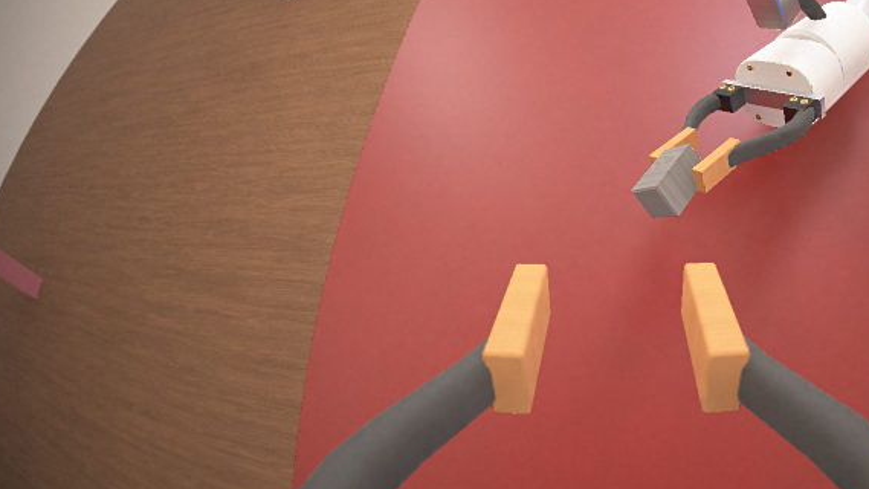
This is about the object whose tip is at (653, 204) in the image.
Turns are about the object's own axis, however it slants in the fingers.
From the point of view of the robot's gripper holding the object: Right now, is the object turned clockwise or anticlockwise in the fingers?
clockwise
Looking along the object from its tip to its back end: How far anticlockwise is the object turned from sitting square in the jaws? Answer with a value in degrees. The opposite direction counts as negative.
19
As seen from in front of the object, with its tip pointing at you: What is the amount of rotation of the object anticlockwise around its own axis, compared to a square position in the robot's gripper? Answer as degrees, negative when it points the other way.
19
